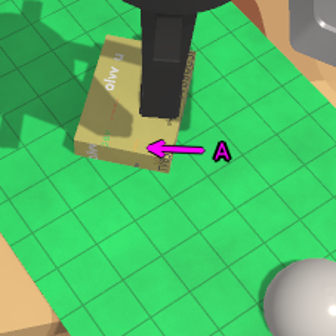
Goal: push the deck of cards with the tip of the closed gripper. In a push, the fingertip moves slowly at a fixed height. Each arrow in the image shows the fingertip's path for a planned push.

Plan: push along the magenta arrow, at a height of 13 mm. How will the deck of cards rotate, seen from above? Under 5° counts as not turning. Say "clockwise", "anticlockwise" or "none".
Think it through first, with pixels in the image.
The push goes from (201, 150) to (150, 148).
In the image, it goes mostly left.
The center of mass is at (136, 102).
The push's line passes below the center of mass.
Pushing left, below the center of mass, turns it clockwise.
Answer: clockwise
